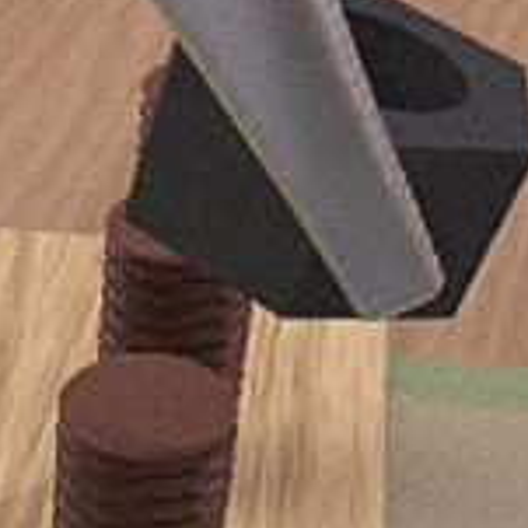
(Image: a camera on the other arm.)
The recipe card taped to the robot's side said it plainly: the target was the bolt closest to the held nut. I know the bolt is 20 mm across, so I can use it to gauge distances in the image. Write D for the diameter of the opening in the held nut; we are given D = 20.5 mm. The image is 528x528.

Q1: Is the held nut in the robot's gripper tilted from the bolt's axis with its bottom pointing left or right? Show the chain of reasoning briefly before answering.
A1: Bottom at (291, 224)
10 mm back along its center line: (330, 128)
If it were straight, that would be at (306, 124)
The difference has a component of 24.9 px right
At about 11.03 px/mm, that's 24.9 / 11.03 = 2.3 mm
Its tail end leans asin(2.3 / 10) = 13° that way, so its bottom points left
Final answer: left
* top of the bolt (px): (148, 399)
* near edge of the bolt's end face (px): (140, 450)
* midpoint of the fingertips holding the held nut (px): (376, 183)
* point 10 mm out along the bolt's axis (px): (155, 318)
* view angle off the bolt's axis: 55°
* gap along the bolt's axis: 20.9 mm
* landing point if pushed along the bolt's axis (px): (264, 404)
